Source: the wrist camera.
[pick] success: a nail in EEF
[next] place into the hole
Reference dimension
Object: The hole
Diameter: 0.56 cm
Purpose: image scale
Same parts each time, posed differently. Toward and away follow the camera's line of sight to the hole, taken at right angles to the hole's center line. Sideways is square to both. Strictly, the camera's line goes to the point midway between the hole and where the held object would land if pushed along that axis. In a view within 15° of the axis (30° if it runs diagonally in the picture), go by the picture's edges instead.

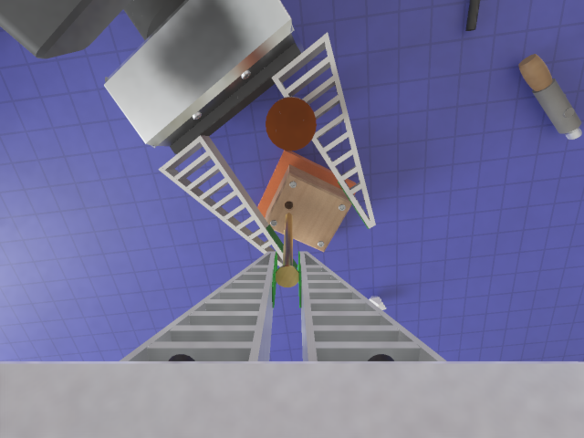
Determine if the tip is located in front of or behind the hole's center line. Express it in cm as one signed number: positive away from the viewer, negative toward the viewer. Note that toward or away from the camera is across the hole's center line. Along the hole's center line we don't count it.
0.0

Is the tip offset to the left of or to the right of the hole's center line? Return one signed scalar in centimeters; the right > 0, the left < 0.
0.0

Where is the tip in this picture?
(289, 212)

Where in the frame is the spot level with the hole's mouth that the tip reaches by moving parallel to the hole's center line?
(289, 206)

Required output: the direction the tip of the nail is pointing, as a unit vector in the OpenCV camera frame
[0.00, -0.36, 0.93]

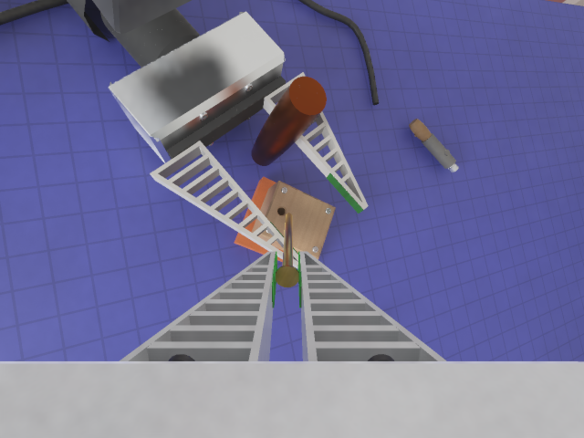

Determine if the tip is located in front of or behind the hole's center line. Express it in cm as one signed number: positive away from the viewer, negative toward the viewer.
-0.3

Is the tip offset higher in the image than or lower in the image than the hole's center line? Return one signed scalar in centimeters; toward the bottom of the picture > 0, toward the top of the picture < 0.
+0.3

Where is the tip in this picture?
(289, 212)

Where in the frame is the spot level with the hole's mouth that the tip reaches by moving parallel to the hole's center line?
(279, 216)

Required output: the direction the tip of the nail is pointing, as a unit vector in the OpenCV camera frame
[0.00, -0.36, 0.93]

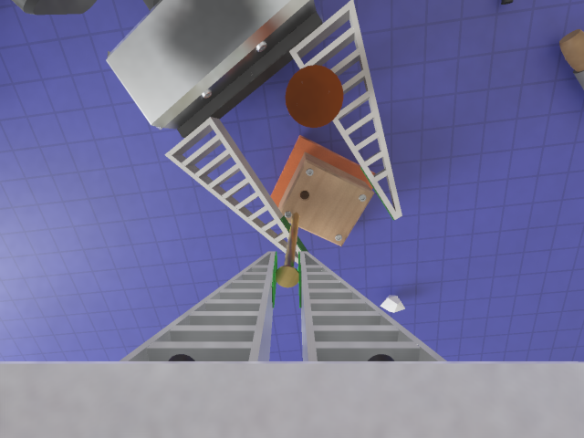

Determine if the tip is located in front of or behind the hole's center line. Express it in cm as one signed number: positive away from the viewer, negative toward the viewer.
+1.0

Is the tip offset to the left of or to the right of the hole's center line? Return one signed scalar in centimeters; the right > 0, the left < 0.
-0.5

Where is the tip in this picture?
(296, 212)

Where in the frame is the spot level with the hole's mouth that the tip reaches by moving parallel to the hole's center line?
(296, 211)

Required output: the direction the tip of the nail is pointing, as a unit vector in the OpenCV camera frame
[0.06, -0.37, 0.93]

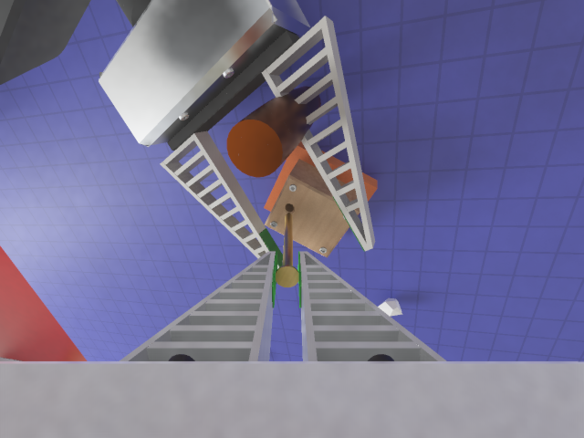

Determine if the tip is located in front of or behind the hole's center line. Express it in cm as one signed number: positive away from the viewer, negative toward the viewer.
+0.3

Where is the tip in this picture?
(289, 212)

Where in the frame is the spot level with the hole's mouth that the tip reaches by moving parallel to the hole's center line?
(289, 212)

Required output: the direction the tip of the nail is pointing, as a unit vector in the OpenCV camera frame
[0.00, -0.36, 0.93]

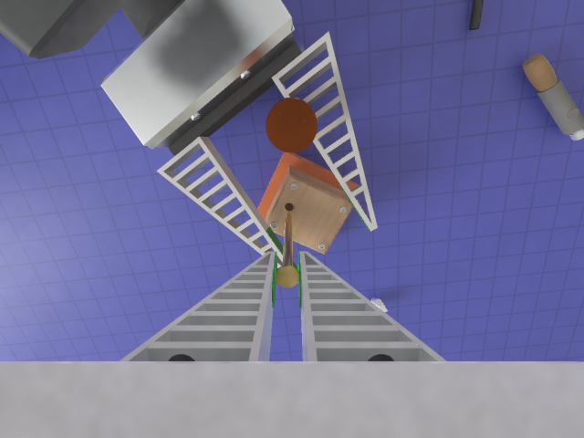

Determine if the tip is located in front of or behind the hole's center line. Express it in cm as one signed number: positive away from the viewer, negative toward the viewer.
0.0

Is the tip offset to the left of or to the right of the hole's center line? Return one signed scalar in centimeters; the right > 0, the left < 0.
0.0

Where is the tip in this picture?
(289, 212)

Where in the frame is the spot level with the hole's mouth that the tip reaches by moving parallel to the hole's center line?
(289, 207)

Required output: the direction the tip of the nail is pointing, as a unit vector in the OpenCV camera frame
[0.00, -0.36, 0.93]
